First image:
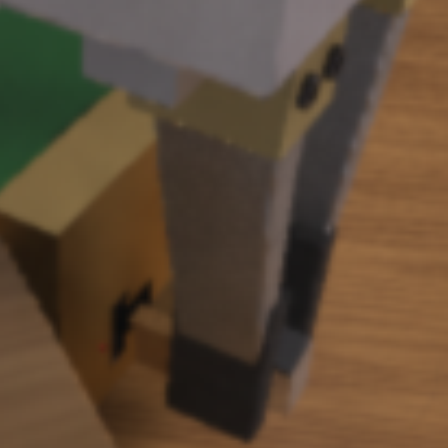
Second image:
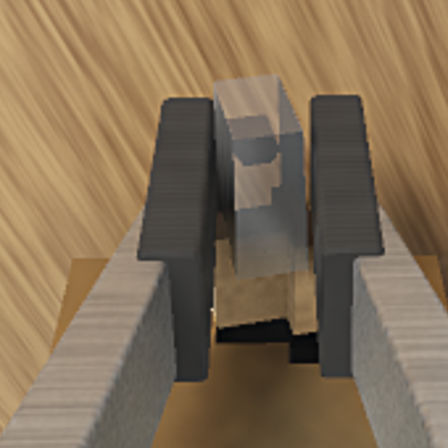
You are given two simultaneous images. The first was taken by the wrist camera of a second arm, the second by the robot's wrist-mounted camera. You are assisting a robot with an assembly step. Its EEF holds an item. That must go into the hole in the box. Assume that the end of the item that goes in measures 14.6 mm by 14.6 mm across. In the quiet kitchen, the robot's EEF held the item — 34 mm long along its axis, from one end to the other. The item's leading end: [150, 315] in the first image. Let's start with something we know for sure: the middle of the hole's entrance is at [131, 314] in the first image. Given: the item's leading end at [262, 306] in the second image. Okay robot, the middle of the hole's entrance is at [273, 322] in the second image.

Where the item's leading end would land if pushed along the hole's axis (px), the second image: [262, 324]
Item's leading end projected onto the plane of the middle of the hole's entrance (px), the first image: [135, 308]
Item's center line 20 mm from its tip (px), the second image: [259, 192]
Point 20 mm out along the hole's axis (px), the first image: [217, 351]

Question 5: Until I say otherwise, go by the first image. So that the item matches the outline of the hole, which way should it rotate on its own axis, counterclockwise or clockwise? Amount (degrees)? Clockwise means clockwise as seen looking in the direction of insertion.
12 deg clockwise

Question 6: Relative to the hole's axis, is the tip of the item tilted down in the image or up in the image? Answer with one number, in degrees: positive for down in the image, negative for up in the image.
0
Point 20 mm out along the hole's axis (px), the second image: [272, 212]
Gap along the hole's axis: 3 mm
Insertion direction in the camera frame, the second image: [0.00, 0.88, 0.47]

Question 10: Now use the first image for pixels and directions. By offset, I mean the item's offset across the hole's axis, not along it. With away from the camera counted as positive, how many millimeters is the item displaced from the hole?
1 mm

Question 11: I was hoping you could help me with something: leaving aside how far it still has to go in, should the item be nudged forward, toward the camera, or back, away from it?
forward
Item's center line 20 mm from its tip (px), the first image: [237, 352]
